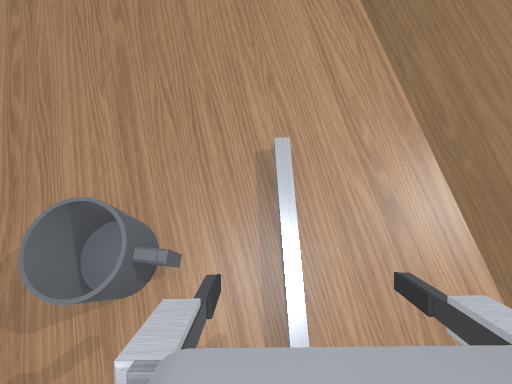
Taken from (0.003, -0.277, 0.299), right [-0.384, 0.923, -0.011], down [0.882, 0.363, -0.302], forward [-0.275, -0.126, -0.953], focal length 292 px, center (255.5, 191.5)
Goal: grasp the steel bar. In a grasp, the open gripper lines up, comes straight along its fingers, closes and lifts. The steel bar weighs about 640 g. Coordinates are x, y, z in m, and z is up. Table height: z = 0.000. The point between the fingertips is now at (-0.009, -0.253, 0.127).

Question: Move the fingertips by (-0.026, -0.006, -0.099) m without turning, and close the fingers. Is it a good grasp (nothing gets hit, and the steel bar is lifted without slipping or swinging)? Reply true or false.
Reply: false

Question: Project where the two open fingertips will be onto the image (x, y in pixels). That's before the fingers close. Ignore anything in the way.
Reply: (240, 252) and (346, 251)

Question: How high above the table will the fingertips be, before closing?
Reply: 0.028 m
